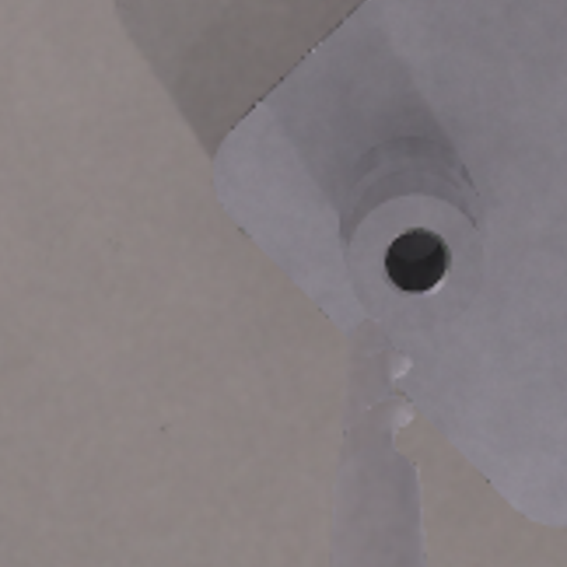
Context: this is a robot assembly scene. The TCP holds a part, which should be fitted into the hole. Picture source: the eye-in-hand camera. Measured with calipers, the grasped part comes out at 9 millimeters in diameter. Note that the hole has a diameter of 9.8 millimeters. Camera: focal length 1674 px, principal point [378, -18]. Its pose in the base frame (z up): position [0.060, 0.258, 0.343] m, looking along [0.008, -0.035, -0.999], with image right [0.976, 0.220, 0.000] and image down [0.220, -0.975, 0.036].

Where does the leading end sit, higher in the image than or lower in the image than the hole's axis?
lower
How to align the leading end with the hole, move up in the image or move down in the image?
up
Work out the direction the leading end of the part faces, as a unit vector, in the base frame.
[0.00, 0.00, -1.00]
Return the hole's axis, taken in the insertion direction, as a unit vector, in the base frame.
[0.00, 0.00, -1.00]
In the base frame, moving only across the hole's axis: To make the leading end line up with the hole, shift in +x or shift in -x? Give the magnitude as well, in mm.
+x, 4.8 mm
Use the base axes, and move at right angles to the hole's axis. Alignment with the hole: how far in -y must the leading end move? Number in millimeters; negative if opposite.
-6.1
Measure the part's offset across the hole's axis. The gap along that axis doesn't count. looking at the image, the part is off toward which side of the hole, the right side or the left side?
the left side
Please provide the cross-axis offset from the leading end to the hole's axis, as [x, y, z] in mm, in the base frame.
[4.8, 6.1, 0.0]
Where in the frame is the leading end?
[377, 348]
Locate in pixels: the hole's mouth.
[415, 263]
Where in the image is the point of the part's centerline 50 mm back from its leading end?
[377, 464]
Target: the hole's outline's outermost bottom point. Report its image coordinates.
[415, 293]
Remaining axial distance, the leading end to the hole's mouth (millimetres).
Can't tell exactly from nearly end-on: about 20 to 48 mm. A side view would help.
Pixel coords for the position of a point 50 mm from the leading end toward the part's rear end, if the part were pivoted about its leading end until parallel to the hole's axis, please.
[377, 464]
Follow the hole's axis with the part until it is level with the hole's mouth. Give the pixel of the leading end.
[377, 293]
